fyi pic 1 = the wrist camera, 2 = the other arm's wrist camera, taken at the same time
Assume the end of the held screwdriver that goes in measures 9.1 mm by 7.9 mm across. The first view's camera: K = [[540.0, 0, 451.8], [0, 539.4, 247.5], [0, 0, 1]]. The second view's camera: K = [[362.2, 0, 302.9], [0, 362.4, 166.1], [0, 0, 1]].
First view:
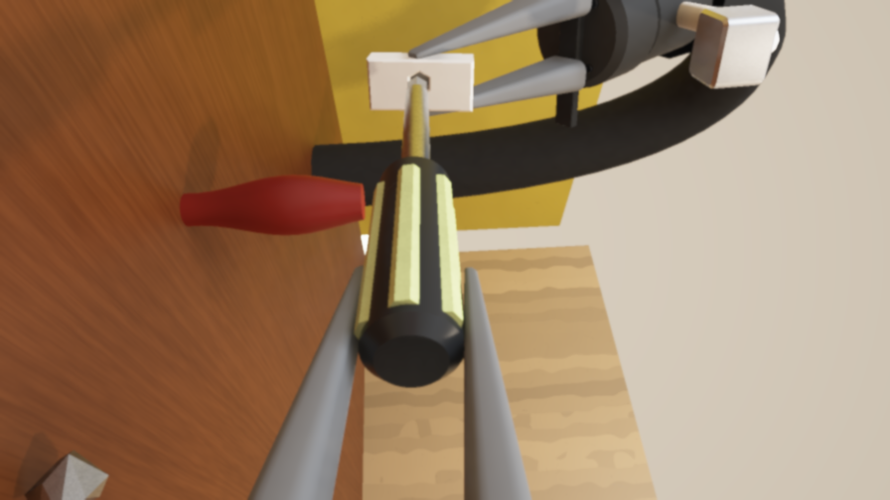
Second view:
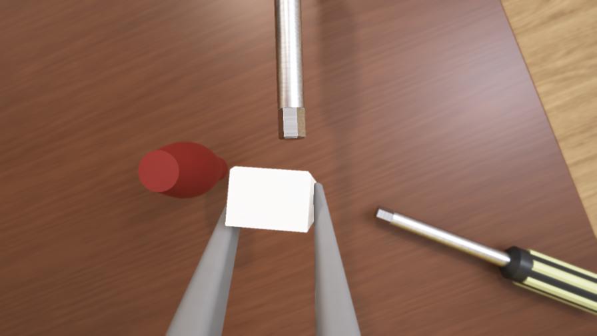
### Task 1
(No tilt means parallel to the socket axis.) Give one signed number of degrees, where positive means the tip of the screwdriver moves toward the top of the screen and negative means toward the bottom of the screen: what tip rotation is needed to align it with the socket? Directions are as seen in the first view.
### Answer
-6
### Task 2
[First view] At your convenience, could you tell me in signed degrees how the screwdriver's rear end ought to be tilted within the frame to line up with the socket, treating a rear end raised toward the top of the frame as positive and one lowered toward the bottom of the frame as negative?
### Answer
+6°
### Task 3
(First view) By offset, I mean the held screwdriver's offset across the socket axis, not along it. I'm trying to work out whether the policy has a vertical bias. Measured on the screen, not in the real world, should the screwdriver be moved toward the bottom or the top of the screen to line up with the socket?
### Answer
Bottom
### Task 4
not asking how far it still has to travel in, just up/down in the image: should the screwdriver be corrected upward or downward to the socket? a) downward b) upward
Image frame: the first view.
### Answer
a
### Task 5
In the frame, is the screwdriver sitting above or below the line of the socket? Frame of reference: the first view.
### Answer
Above
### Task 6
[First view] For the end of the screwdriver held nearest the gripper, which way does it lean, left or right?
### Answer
right
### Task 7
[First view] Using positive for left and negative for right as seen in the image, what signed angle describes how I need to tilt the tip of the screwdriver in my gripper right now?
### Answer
-3°
